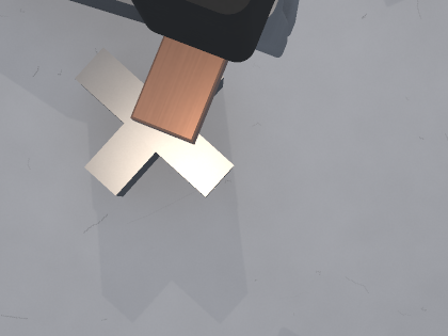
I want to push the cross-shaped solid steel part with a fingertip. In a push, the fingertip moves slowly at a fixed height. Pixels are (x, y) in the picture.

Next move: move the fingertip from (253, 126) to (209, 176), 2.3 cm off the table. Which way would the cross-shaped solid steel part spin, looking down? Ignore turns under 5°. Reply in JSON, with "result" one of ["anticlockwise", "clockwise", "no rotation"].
{"result": "clockwise"}
